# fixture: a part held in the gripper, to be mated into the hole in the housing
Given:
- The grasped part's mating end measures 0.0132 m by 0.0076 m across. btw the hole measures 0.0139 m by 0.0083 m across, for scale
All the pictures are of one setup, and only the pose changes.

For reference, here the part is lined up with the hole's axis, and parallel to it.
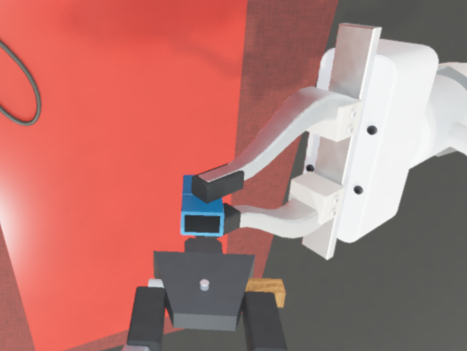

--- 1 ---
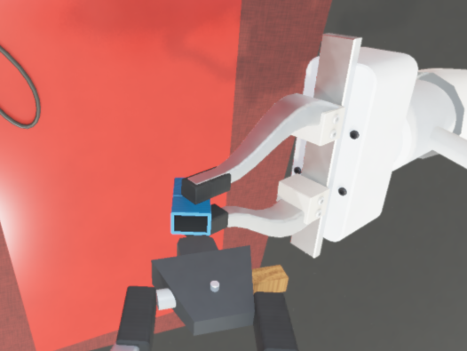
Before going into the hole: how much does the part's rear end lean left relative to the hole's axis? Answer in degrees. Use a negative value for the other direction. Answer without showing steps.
-15
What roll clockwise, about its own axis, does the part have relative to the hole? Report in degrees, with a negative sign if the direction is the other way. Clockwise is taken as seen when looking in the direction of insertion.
0
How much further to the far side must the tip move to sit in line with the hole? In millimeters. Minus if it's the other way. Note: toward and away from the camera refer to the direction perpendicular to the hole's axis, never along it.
7.6
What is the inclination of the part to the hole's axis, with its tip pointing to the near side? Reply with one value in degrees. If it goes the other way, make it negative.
3
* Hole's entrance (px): [190, 223]
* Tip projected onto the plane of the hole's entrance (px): [192, 208]

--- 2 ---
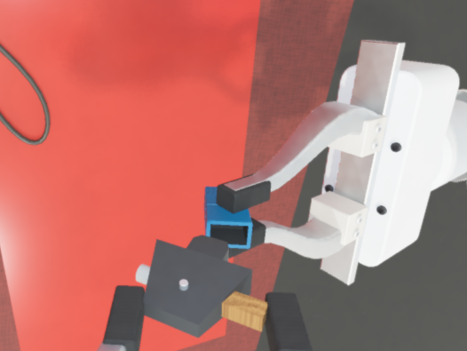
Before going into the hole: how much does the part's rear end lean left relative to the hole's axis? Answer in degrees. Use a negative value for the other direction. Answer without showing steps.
25
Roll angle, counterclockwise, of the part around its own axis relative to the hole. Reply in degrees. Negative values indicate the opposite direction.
1
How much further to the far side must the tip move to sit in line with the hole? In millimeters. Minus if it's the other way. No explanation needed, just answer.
1.1
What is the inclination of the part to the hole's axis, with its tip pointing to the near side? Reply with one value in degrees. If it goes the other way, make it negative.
6
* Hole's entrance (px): [228, 234]
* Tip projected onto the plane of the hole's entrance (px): [213, 233]

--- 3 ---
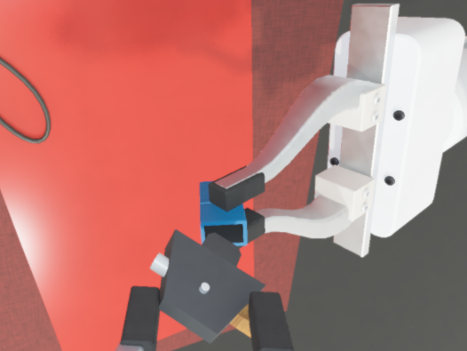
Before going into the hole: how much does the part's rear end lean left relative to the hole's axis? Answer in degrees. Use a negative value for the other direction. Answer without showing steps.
21
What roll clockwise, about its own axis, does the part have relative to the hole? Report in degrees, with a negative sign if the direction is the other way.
28
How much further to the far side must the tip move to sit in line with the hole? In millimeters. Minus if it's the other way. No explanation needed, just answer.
-1.6
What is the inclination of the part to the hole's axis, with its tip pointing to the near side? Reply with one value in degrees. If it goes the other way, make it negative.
1
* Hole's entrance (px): [223, 234]
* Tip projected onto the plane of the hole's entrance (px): [222, 237]

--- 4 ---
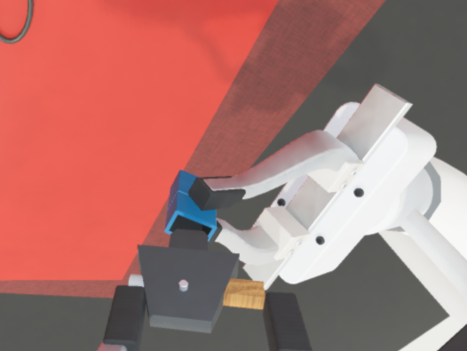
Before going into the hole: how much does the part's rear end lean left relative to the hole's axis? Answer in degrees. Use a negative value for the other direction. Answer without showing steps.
3
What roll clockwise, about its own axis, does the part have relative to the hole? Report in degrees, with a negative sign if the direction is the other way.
-24
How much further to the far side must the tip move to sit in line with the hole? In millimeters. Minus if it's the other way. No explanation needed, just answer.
0.1
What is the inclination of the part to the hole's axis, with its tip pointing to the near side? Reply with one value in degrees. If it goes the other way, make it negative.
7
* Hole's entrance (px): [190, 229]
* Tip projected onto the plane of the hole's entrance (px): [190, 229]

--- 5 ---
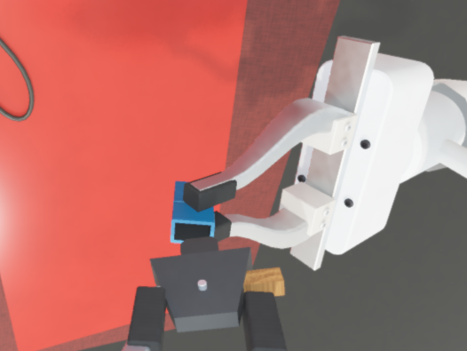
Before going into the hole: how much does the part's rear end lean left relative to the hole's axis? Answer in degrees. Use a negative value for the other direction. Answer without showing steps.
-3
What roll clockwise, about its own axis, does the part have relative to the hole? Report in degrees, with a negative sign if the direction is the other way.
-12
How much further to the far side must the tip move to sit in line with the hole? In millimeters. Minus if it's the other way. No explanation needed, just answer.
2.0
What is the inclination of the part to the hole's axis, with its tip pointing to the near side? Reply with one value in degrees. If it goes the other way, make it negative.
0
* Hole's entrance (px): [192, 232]
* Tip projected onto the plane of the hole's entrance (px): [199, 228]

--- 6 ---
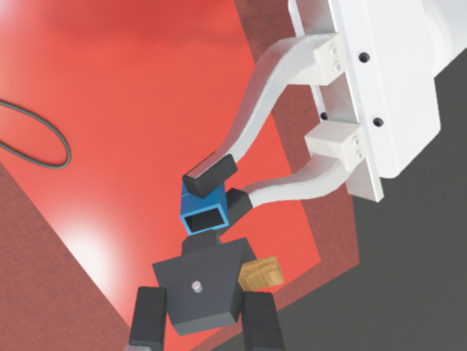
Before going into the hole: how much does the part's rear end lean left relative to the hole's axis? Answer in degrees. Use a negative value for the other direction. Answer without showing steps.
0
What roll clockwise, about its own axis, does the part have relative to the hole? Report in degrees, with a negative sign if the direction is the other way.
-2
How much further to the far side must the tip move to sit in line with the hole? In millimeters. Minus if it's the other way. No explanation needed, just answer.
1.7
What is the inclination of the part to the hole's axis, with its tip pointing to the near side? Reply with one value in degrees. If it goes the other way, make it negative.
4
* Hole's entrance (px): [204, 220]
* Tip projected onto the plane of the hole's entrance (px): [202, 217]

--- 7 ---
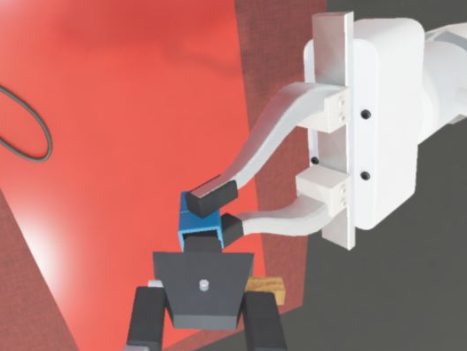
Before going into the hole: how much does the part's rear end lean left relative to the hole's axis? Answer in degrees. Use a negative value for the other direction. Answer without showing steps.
0
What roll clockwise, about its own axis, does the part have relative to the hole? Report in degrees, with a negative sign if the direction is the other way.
9
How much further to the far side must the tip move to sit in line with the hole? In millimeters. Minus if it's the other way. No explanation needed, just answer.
7.5
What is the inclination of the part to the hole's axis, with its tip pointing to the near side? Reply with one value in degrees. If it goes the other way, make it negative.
1
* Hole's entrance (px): [200, 239]
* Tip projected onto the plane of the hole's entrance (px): [201, 224]
